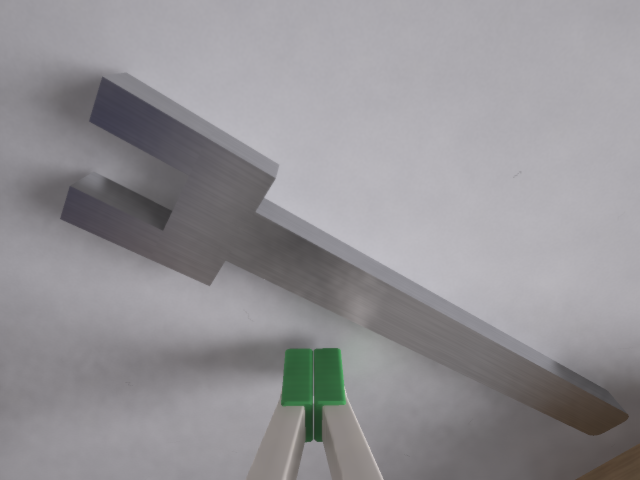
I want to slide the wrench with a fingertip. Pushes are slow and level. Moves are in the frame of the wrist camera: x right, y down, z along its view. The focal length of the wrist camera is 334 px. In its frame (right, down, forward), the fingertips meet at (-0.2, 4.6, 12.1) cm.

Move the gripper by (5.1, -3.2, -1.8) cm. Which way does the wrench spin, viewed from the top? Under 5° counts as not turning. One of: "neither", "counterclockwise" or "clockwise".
counterclockwise

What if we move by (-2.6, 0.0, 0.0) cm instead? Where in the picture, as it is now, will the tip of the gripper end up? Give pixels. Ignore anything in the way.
(241, 367)
